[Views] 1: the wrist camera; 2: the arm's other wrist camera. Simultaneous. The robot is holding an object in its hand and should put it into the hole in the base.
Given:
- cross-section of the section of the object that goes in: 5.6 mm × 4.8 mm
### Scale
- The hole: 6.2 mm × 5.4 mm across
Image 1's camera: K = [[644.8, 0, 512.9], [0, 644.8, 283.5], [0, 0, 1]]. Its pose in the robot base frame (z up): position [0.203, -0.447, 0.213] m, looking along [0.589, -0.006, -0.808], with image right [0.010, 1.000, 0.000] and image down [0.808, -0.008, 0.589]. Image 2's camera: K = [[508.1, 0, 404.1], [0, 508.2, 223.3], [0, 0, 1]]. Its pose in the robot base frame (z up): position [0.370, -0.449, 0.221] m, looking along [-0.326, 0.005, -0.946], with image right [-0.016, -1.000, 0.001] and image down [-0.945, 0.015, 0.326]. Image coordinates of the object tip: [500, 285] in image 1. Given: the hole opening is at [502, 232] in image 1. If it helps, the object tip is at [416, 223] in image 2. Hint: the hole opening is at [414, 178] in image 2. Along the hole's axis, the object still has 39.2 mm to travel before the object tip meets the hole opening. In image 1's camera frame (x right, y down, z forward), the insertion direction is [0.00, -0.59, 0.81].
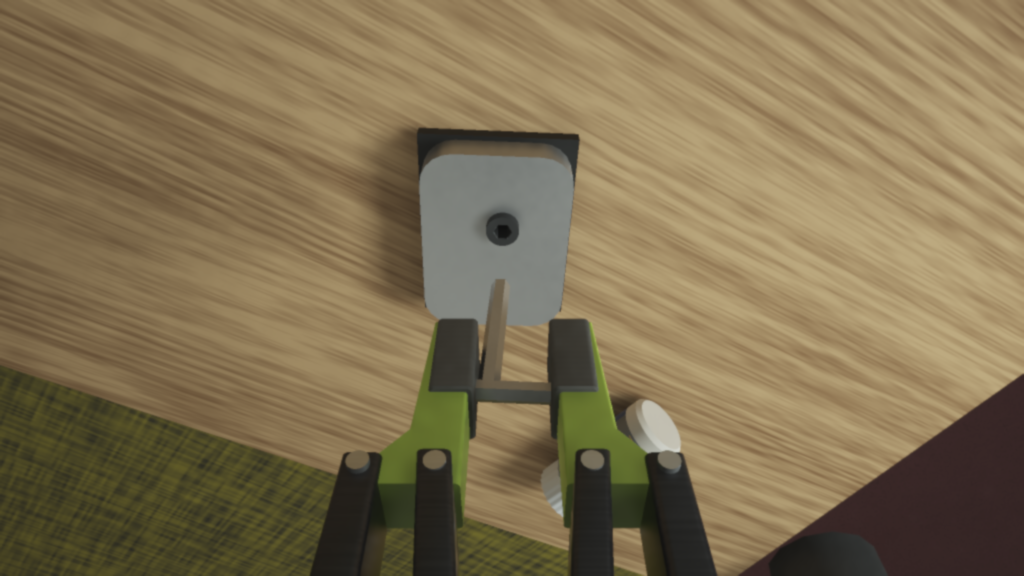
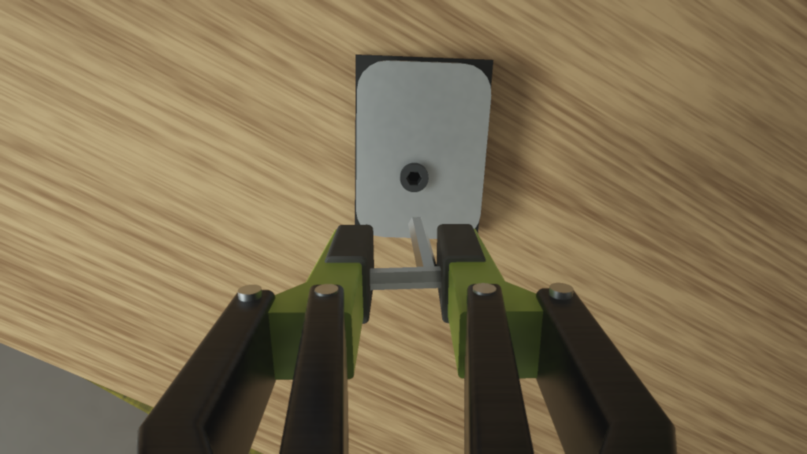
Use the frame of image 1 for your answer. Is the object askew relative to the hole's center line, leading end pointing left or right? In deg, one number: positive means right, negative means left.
3
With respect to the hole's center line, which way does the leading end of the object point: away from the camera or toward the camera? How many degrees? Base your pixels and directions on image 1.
0°
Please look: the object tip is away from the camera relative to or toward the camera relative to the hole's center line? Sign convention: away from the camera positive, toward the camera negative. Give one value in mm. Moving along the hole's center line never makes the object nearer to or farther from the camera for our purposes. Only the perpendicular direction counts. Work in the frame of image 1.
-5.7
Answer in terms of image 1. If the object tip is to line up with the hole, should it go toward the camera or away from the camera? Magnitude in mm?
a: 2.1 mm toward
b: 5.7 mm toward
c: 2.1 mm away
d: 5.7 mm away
d
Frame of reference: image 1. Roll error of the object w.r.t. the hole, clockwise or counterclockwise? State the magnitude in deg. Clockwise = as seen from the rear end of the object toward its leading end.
Counterclockwise, 2°
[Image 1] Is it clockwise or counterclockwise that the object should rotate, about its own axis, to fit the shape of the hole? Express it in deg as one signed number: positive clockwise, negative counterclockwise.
2
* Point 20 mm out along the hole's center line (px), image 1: [501, 264]
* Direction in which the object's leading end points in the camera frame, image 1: [0.06, -0.59, 0.80]
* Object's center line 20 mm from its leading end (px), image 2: [421, 244]
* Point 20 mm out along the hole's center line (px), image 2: [415, 191]
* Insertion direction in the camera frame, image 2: [0.00, -0.33, 0.95]
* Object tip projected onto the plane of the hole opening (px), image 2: [414, 192]
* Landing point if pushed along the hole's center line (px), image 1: [502, 217]
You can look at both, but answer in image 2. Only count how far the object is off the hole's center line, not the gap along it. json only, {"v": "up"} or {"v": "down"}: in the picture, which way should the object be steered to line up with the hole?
{"v": "up"}
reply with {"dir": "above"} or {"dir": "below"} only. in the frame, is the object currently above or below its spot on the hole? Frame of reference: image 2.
{"dir": "below"}
